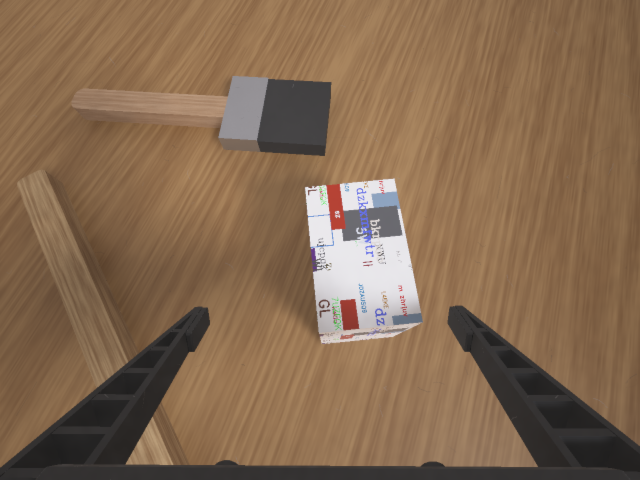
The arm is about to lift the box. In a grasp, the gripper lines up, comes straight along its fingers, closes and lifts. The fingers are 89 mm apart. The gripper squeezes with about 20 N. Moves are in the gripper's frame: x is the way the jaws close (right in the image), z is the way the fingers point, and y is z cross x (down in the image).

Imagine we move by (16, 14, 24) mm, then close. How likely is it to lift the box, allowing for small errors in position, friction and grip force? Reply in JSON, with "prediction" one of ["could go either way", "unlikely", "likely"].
{"prediction": "likely"}

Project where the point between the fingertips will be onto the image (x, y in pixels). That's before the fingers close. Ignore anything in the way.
(362, 313)

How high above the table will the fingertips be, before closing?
43 mm

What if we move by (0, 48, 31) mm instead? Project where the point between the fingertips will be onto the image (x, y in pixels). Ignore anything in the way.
(328, 364)

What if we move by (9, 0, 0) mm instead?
(351, 314)
